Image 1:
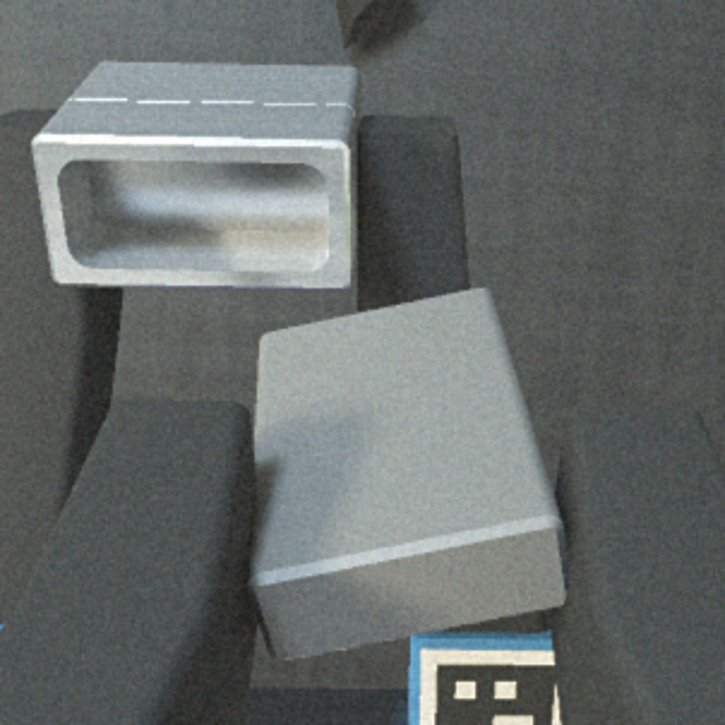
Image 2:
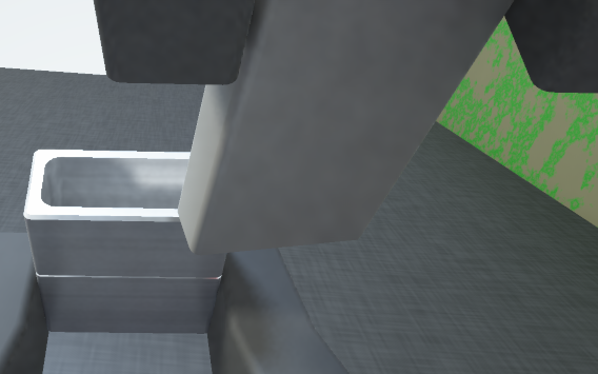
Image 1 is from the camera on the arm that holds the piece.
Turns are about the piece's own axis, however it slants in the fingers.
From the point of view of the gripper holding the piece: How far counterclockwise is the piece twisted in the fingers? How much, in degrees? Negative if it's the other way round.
12
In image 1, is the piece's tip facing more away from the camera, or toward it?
away
